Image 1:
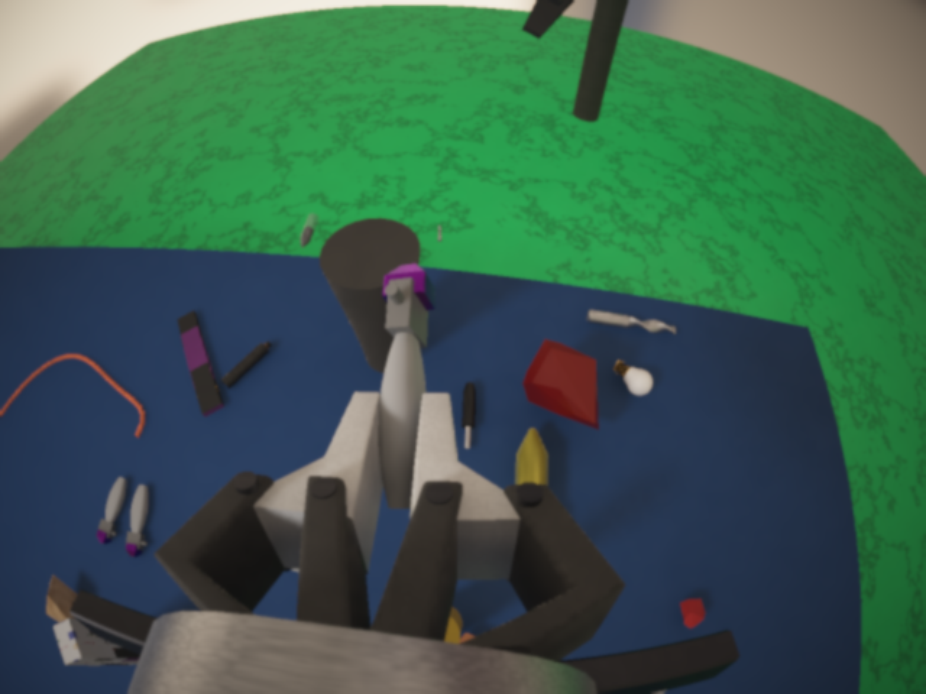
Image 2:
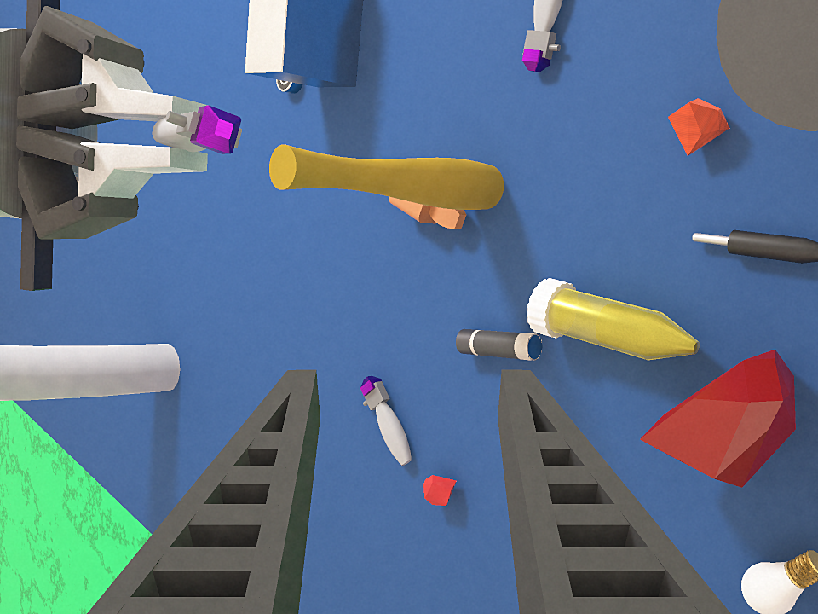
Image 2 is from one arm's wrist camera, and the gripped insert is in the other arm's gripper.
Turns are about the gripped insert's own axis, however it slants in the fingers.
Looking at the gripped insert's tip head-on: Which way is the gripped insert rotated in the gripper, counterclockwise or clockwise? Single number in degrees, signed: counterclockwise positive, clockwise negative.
-13
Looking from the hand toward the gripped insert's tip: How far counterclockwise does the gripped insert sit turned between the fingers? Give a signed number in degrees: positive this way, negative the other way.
13
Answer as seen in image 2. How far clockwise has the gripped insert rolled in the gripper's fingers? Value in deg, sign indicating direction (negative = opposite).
13
